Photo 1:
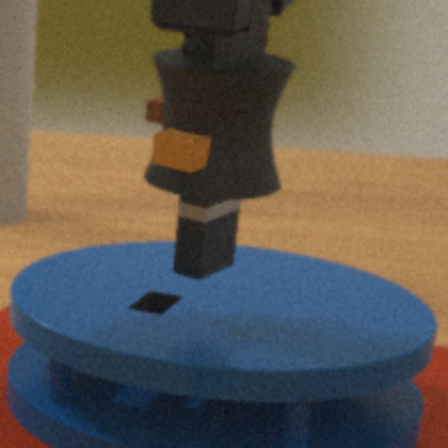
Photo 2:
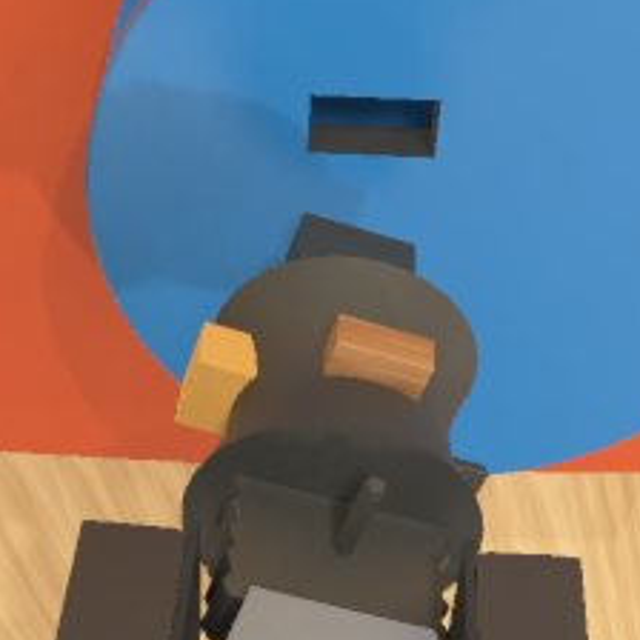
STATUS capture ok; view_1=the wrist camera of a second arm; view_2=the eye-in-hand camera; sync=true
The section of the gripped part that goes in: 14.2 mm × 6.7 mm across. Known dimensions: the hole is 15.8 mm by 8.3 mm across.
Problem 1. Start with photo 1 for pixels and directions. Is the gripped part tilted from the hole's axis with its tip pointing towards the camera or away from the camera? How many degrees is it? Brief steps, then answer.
If it were straight, the gripped part would be seen about 75° from end-on
It's seen about 71° from end-on
Its rear end leans 75 - 71 = 4° towards the camera, so its tip points away from the camera
=> 4° away

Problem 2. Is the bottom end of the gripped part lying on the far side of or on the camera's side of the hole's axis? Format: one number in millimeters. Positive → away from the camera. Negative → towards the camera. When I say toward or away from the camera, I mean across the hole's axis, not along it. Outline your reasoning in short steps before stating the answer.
Photo 1: tip at (203, 269), hole at (155, 302)
Photo 2: tip at (351, 248), hole at (373, 126)
Let g be the gap along the axis, d the offset away from photo 1's camera, and s the offset to the right in photo 1
s ≈ 9.9 mm
In photo 1 it looks 8.0 mm out along the axis: 0.96 g + 0.29 d - 0.01 s = 8.0
In photo 2 it looks -3.6 mm across the axis (right is positive): 0.99 d + 0.16 s = -3.6
Solving: g = 10.0 mm, d = -5.2 mm
=> -5.2

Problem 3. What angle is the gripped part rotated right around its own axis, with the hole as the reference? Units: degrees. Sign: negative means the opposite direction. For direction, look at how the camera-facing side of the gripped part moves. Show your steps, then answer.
Across its tip, its midline runs from (191, 265) to (215, 272)
Matched to the hole, that would run from (189, 266) to (217, 271)
So it's rolled about 15° left
=> -15
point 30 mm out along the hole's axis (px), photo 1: (166, 169)
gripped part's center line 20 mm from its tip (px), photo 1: (212, 179)
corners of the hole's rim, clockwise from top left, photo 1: (126, 308), (149, 290), (183, 296), (161, 314)
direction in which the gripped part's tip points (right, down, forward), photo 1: [-0.05, 0.90, 0.44]
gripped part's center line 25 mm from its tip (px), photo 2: (341, 391)
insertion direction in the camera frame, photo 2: [-0.03, -0.52, 0.85]
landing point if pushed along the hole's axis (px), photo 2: (349, 200)
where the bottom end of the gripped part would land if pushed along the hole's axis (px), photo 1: (199, 313)
